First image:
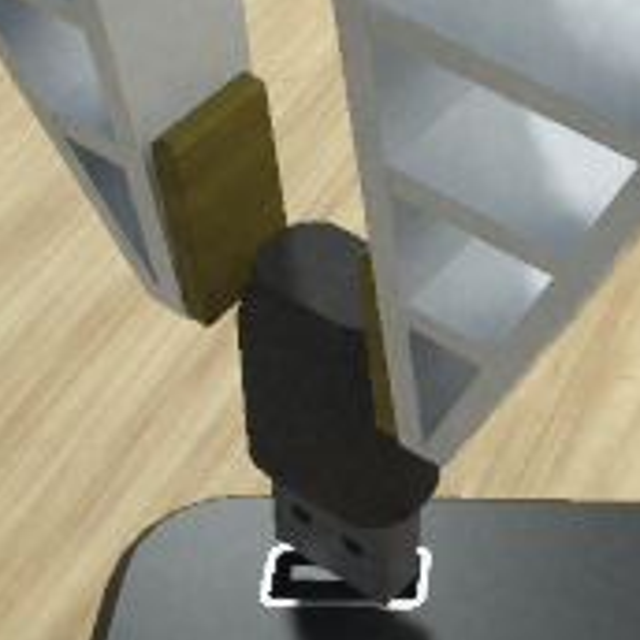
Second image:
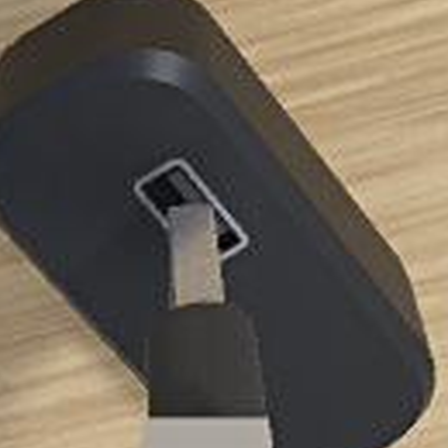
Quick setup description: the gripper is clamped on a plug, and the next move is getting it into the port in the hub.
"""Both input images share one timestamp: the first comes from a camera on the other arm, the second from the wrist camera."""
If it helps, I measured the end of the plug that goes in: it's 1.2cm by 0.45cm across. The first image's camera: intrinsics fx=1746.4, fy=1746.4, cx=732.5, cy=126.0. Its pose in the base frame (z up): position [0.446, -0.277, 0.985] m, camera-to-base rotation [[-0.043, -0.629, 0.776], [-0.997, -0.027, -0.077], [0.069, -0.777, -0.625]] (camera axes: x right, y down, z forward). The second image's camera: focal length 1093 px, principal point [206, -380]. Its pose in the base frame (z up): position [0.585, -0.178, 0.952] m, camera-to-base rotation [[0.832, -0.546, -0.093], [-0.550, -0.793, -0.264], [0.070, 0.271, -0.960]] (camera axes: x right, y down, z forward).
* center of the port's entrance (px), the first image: [346, 576]
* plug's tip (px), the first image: [347, 555]
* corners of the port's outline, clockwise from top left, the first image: [277, 551], [423, 553], [417, 601], [267, 599]
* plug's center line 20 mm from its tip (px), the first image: [341, 394]
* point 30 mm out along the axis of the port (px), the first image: [318, 329]
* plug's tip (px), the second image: [190, 249]
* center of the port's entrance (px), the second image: [191, 214]
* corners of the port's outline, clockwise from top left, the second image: [138, 186], [178, 162], [243, 241], [204, 264]
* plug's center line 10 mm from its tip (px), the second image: [198, 342]
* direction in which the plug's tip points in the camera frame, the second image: [-0.09, -0.31, 0.95]
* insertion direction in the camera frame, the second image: [-0.07, -0.27, 0.96]
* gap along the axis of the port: 3.8 mm
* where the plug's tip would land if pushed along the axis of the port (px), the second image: [188, 220]
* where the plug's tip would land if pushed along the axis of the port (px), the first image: [350, 583]
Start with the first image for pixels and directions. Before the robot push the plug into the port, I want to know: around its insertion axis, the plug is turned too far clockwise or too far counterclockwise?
Too far clockwise
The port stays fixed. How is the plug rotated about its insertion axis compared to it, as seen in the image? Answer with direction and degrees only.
clockwise 32.9 degrees
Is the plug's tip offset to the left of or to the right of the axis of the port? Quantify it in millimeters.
0.3 mm right
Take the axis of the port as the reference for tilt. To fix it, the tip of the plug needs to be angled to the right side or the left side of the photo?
It needs to be angled to the right side.
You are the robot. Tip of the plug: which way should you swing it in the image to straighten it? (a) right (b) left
a
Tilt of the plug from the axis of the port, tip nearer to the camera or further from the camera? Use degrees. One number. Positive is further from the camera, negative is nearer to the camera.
1.0
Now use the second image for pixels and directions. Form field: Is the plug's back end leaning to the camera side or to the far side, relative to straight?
The back end leans 2.6° to the far side.
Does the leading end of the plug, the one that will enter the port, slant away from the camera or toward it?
toward
